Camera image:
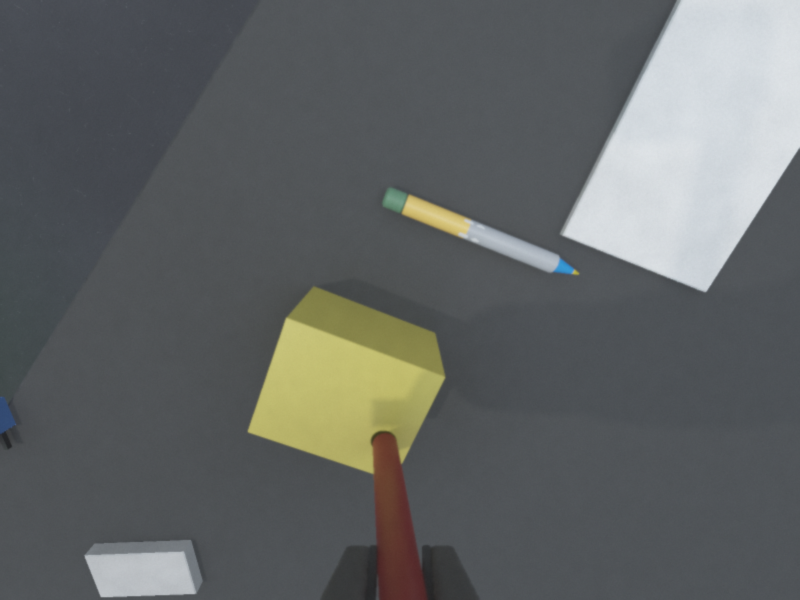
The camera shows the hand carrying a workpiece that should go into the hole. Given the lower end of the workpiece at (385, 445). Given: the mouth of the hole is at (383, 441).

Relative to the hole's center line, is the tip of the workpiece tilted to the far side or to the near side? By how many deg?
13.8° to the far side
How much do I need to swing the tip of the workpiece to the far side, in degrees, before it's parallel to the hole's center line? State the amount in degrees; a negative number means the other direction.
-13.8
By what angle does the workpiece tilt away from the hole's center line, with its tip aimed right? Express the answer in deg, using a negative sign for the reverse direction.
-4.7
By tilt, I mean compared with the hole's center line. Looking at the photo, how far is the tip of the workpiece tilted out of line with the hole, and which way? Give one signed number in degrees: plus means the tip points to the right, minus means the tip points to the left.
-4.7°
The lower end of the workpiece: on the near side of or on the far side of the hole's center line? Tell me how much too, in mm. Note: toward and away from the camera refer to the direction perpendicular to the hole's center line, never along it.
0.8 mm to the far side
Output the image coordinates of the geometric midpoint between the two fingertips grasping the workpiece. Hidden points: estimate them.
(399, 552)
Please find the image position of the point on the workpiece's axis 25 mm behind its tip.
(388, 478)
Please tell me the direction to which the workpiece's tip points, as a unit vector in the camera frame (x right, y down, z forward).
[-0.10, -0.06, 0.99]
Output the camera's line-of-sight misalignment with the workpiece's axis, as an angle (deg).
26.0
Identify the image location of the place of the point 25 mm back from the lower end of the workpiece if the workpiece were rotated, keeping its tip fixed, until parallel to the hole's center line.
(382, 493)
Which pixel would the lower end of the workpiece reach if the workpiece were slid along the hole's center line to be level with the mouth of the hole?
(385, 443)
